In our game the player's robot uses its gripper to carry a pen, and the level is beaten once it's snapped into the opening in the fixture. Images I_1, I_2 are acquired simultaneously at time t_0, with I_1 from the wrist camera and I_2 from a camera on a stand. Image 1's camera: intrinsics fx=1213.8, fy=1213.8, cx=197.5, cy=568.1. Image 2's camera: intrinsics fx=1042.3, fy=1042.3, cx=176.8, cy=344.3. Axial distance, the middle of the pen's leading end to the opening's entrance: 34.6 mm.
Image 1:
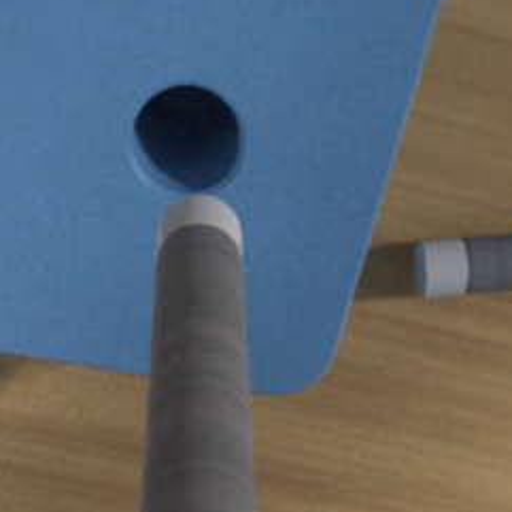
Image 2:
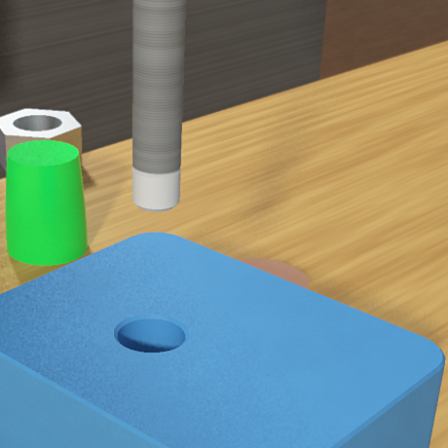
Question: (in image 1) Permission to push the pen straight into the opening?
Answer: Yes. It's lined up and straight, so slide it straight in.

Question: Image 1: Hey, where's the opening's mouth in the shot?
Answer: [186, 142]

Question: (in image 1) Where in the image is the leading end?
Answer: [199, 231]

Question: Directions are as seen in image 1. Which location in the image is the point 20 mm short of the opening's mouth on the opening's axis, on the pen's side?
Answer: [185, 198]

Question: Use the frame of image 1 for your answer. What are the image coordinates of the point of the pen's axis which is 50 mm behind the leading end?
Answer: [198, 460]

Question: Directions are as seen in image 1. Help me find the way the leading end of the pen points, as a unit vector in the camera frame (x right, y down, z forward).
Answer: [0.00, -0.65, 0.76]

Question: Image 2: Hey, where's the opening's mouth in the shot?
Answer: [151, 332]

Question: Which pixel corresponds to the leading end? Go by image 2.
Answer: [155, 203]

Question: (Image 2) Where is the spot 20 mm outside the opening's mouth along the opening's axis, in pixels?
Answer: [152, 258]

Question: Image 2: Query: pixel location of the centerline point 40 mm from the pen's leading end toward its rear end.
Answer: [159, 19]

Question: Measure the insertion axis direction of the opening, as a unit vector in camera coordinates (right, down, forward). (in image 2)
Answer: [-0.03, 0.85, 0.52]

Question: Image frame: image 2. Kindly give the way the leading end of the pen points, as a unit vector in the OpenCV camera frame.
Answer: [-0.03, 0.85, 0.52]

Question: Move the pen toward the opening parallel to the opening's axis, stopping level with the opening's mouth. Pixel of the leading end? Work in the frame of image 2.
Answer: [153, 338]

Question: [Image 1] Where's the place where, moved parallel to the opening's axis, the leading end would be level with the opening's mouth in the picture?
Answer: [199, 130]

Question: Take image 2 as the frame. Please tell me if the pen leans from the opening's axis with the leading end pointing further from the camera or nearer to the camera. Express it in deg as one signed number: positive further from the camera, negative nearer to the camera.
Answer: -0.1
